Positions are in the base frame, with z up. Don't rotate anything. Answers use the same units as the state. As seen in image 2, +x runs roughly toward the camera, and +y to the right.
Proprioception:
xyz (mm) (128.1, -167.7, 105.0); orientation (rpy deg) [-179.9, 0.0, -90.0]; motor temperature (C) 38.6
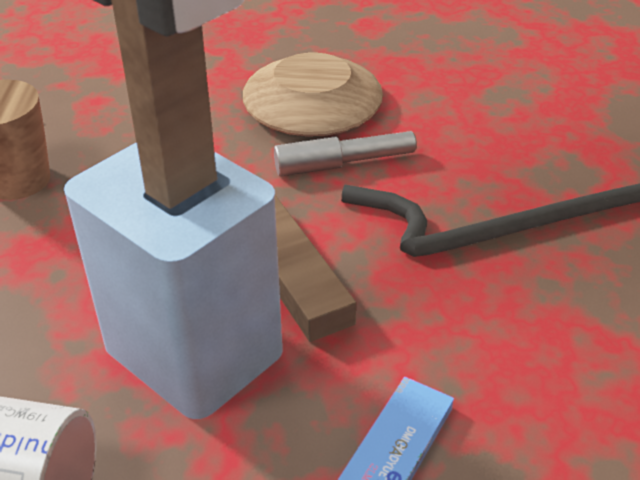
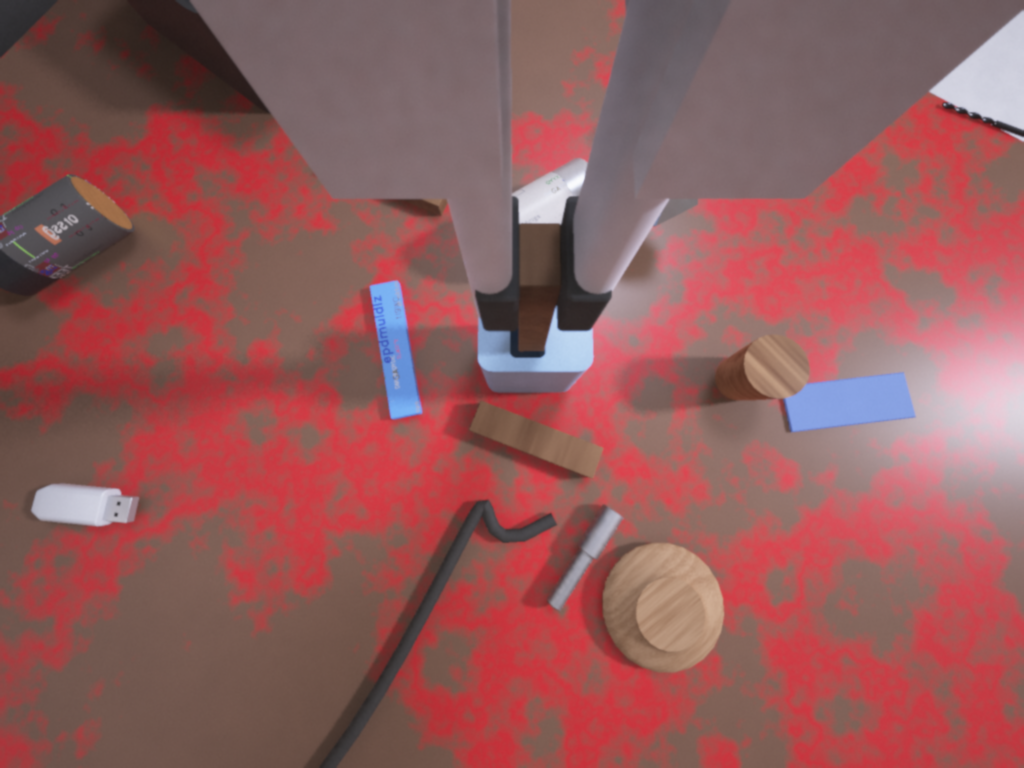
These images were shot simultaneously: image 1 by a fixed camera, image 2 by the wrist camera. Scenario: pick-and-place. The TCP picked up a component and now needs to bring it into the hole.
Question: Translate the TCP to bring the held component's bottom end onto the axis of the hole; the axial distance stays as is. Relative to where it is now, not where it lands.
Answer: (0.6, -1.5, 0.0)

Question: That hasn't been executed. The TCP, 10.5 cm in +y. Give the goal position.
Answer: (128.1, -62.7, 105.0)
